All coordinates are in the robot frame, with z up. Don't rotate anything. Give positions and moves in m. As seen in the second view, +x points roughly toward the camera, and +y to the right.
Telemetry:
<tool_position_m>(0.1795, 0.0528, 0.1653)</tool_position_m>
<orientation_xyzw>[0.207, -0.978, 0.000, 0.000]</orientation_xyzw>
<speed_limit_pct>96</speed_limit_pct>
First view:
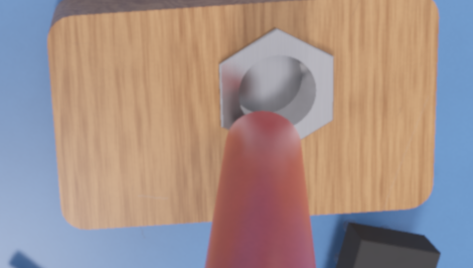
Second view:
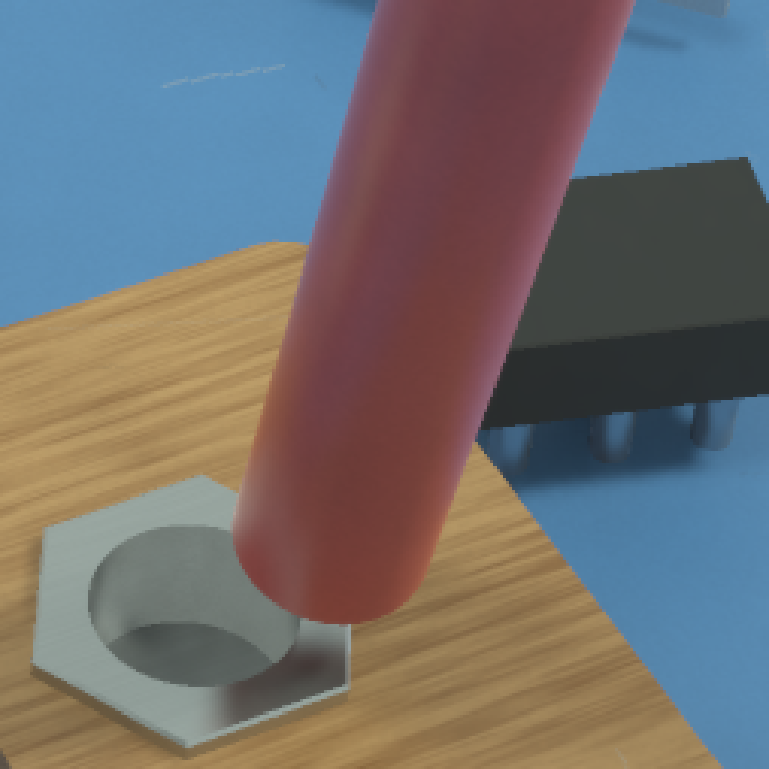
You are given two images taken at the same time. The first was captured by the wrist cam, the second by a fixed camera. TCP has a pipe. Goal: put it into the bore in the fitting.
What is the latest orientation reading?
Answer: [0.207, -0.978, 0.000, 0.000]
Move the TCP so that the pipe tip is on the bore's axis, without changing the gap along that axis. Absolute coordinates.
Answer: (0.1786, 0.0402, 0.1653)
